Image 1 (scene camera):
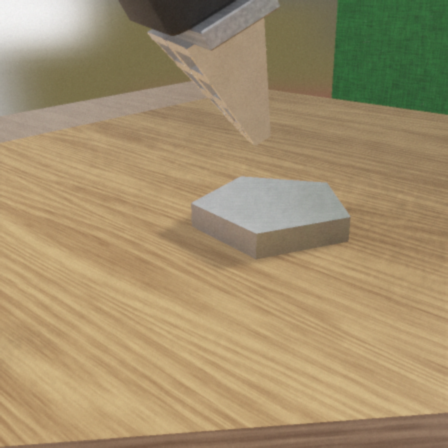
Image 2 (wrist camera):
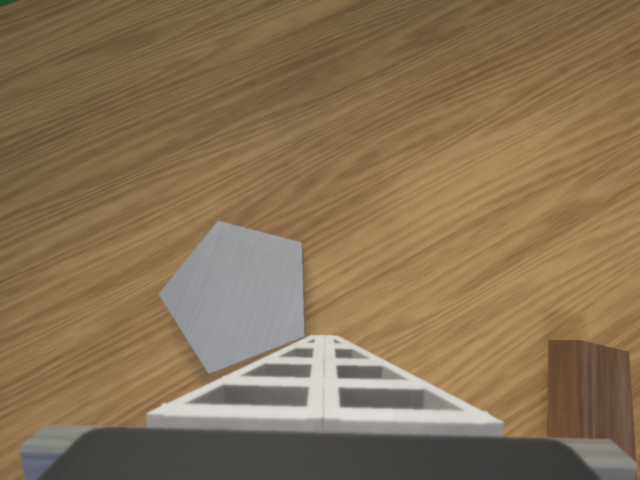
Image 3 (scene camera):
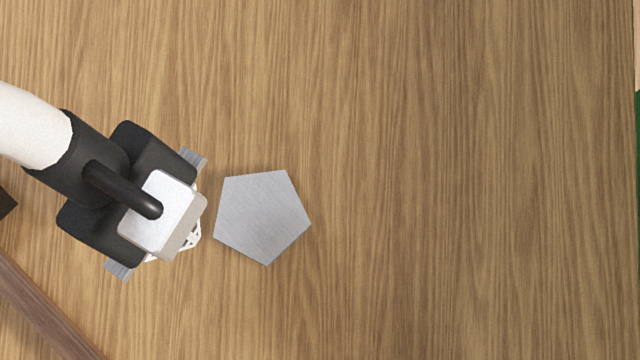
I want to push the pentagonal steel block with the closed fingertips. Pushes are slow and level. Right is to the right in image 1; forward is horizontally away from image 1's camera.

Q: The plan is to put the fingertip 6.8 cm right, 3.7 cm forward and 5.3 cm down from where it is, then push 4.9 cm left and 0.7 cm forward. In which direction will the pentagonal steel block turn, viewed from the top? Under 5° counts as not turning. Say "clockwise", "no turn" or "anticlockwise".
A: clockwise
